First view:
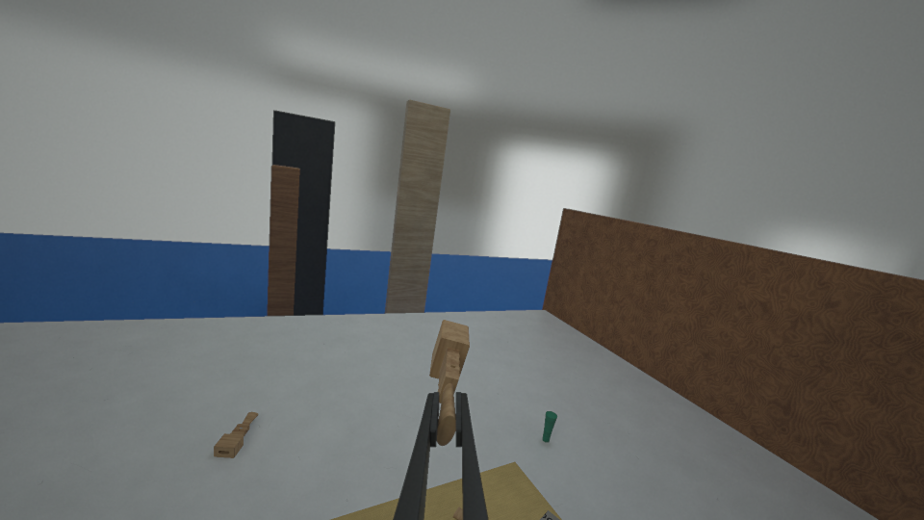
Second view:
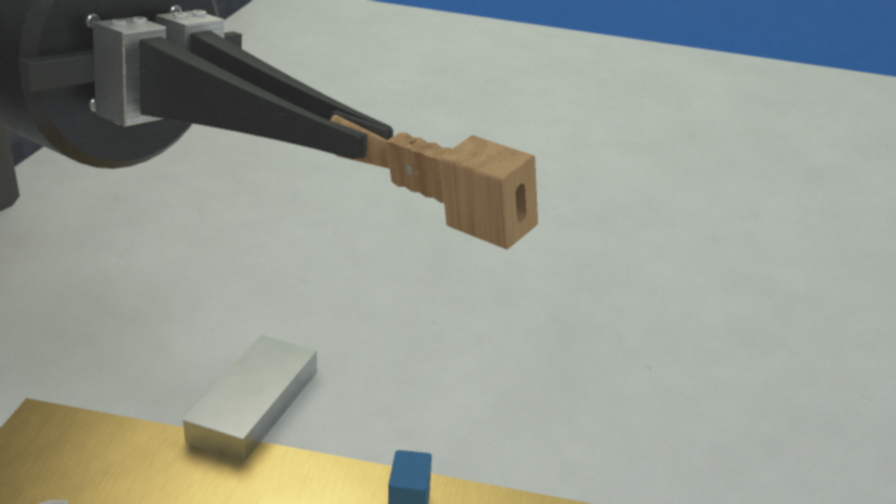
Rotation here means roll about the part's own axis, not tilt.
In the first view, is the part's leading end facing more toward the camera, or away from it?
away
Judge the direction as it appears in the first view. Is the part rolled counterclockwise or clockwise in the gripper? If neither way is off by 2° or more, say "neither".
clockwise
